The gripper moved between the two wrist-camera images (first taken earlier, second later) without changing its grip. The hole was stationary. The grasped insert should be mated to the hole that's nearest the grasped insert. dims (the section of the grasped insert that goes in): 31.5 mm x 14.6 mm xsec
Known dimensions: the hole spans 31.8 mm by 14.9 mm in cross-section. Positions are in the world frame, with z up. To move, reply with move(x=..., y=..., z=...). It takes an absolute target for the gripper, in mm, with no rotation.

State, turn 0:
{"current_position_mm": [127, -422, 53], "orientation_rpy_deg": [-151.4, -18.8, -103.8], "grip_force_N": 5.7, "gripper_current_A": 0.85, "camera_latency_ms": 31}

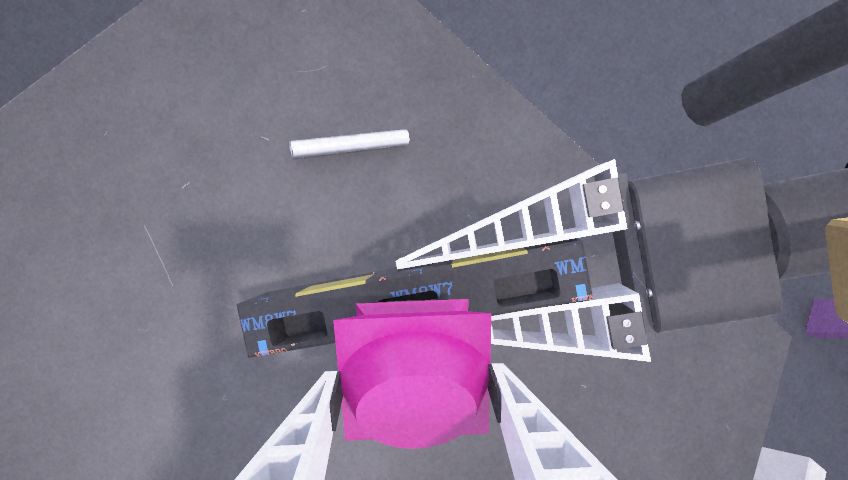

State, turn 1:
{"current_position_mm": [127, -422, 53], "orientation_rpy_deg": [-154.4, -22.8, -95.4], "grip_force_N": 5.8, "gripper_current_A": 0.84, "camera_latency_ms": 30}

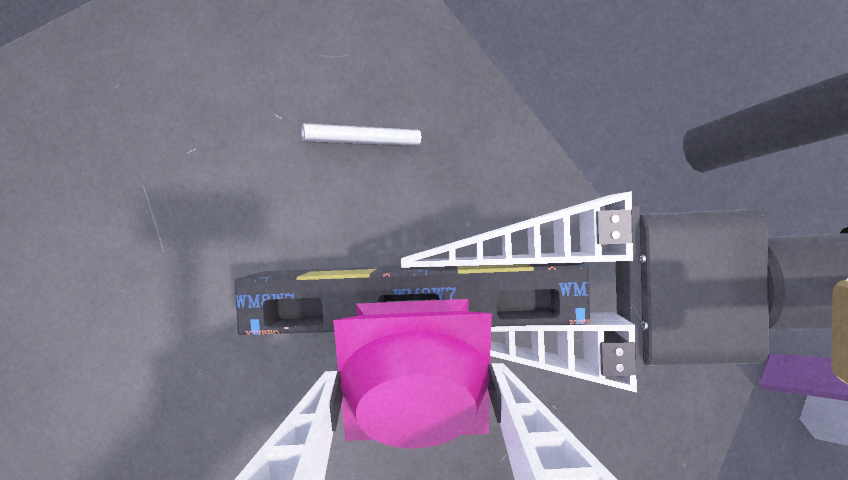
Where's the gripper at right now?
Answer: [127, -422, 53]
